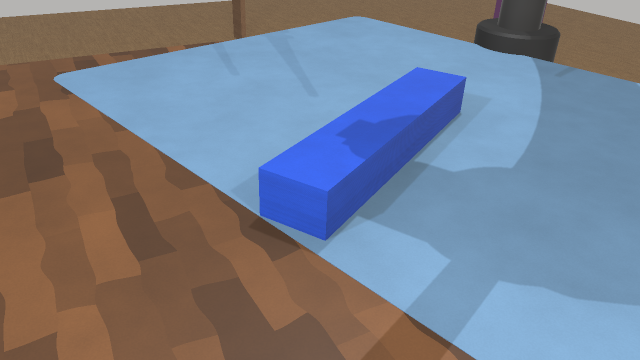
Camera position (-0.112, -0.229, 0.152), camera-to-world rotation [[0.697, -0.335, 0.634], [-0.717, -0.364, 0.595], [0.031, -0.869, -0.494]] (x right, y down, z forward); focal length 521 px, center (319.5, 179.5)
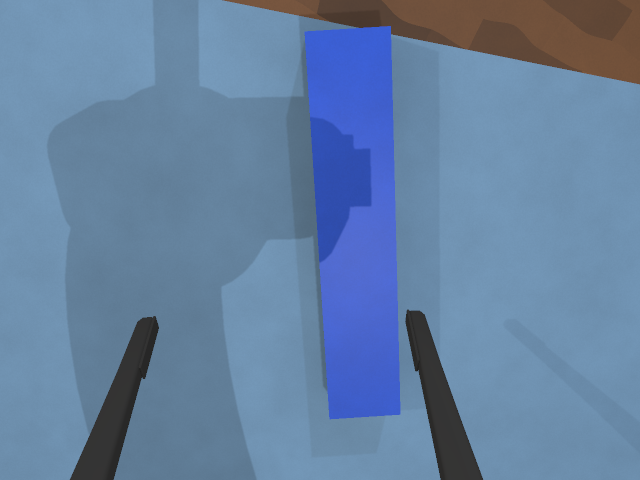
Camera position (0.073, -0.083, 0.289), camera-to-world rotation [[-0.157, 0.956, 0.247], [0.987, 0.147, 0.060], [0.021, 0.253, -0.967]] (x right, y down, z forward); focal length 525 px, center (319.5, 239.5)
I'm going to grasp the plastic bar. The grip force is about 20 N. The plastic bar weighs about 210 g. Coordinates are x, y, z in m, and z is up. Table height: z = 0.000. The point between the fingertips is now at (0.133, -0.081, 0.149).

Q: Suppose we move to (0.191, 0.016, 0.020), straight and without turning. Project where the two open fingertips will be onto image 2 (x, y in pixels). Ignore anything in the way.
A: (387, 346) and (513, 343)

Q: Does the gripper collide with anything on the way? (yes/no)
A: yes

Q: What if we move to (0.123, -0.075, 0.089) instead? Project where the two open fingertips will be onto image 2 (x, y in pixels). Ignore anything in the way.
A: (218, 239) and (399, 235)

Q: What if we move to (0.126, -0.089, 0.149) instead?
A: (129, 295) and (381, 288)

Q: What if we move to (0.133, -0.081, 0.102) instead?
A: (193, 270) and (383, 265)

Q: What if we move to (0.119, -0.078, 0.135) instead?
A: (184, 261) and (416, 256)

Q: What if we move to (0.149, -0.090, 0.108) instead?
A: (159, 311) and (353, 306)

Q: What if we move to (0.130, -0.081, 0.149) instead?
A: (158, 312) and (407, 306)
